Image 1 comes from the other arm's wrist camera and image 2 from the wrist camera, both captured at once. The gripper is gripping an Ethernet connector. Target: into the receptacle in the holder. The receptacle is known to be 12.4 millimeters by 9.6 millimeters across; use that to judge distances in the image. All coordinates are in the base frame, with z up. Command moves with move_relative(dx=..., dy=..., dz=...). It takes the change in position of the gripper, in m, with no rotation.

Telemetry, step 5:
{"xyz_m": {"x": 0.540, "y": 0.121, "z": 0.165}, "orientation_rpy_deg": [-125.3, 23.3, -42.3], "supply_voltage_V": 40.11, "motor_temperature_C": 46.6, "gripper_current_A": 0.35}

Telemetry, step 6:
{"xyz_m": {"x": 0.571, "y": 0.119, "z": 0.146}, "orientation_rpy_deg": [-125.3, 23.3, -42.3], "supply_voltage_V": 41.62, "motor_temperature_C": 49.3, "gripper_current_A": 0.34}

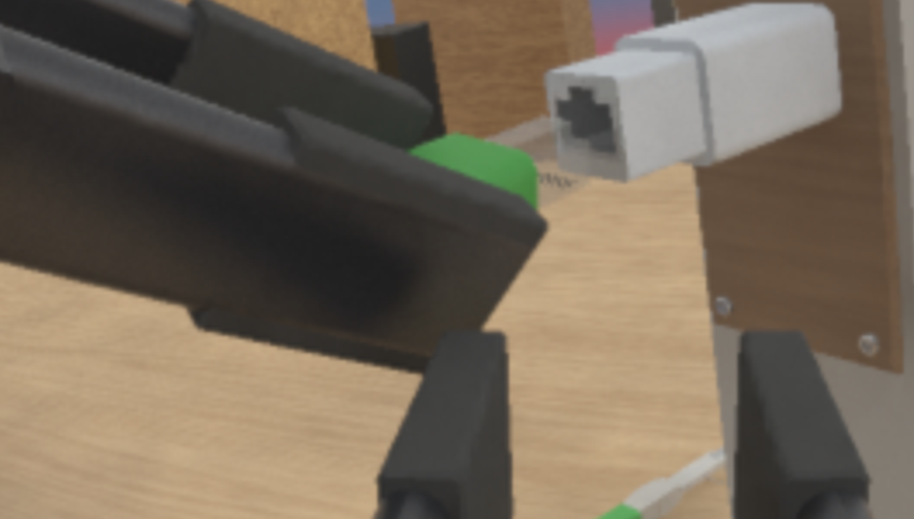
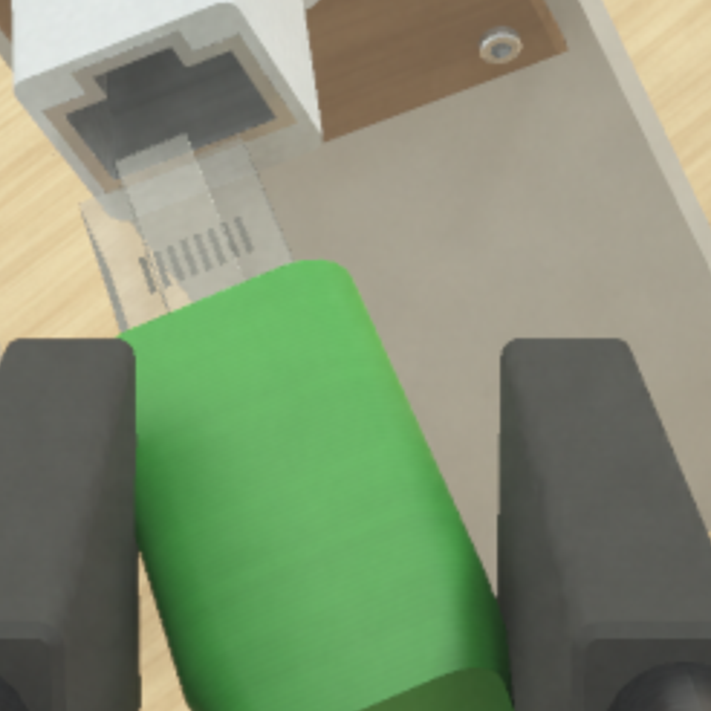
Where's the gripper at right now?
{"x": 0.571, "y": 0.119, "z": 0.146}
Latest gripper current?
0.34 A
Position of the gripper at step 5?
{"x": 0.540, "y": 0.121, "z": 0.165}
